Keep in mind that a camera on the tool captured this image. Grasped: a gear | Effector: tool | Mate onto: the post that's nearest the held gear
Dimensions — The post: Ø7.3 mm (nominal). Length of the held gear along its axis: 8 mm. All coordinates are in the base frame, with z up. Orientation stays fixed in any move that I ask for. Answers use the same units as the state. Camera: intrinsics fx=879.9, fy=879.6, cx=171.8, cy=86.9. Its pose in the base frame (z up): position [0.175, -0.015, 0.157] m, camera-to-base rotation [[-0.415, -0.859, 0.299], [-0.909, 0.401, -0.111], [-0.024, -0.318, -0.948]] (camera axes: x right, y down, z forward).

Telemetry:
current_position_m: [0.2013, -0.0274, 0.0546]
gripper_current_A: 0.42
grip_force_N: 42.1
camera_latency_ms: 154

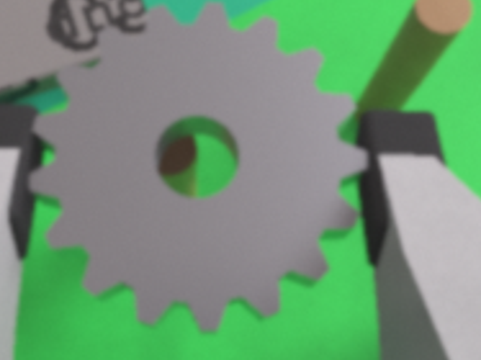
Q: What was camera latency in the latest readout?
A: 154 ms

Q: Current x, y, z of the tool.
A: [0.2013, -0.0274, 0.0546]

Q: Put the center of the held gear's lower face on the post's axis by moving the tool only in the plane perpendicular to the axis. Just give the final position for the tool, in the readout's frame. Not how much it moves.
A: [0.2062, -0.0258, 0.0546]

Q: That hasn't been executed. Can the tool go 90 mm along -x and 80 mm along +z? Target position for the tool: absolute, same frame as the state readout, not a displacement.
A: [0.1113, -0.0274, 0.1346]
